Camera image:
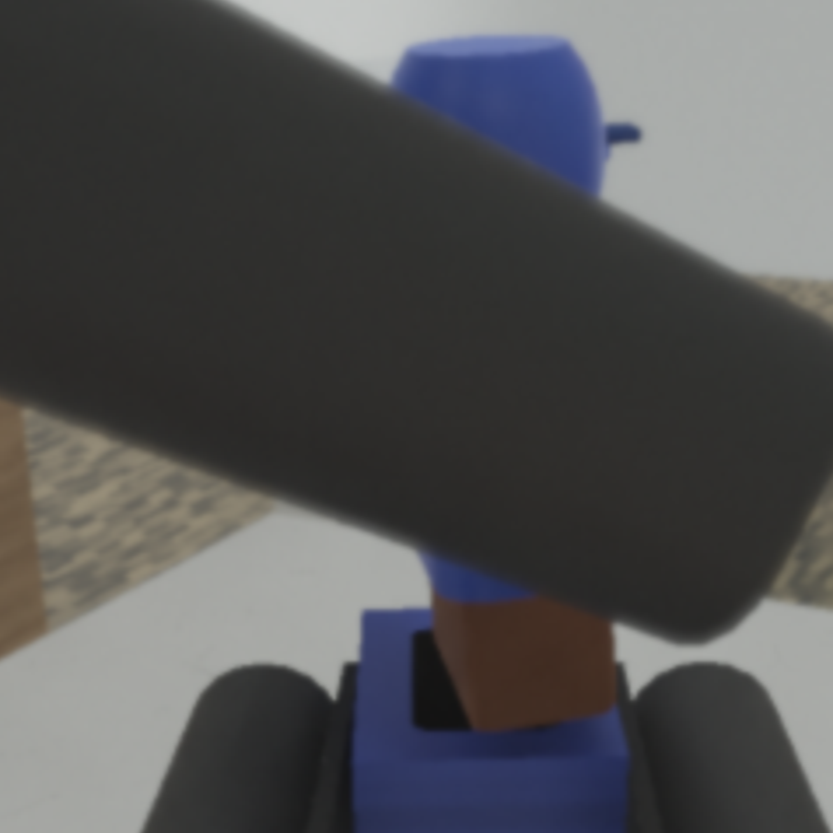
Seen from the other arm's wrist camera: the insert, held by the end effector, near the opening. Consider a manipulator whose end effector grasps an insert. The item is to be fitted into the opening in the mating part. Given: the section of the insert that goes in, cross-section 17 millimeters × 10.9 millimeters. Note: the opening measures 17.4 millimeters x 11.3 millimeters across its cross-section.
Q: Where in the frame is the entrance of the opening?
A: [482, 675]
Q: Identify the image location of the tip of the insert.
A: [521, 674]
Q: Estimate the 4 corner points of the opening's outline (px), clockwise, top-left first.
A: [410, 629], [545, 626], [564, 728], [411, 731]
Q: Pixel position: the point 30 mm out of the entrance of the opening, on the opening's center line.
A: [482, 301]
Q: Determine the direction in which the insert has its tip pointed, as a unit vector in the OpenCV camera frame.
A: [0.06, 0.93, 0.37]
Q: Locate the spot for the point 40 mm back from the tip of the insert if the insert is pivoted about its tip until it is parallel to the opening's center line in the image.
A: [525, 140]
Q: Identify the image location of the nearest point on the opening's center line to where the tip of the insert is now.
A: [482, 655]
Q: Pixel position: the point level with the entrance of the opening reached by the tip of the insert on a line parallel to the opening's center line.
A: [520, 695]
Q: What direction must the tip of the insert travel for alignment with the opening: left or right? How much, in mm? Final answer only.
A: Left, 3.0 mm
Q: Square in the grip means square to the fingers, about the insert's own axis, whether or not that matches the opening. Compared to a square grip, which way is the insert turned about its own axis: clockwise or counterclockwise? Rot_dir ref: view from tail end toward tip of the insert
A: Clockwise
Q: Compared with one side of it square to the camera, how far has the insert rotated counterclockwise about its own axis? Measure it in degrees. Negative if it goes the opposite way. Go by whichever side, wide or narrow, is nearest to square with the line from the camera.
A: 11.7
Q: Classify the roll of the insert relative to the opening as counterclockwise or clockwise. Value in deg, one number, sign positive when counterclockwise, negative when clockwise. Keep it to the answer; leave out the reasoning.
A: 9.3
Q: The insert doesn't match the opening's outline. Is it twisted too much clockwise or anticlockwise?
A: anticlockwise
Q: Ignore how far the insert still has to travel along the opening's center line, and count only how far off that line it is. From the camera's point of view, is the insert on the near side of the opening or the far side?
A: The near side.
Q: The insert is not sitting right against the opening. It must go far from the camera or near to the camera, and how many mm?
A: Far from the camera, by 3.2 mm.
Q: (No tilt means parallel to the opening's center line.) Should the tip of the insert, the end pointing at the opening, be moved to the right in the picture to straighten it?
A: No
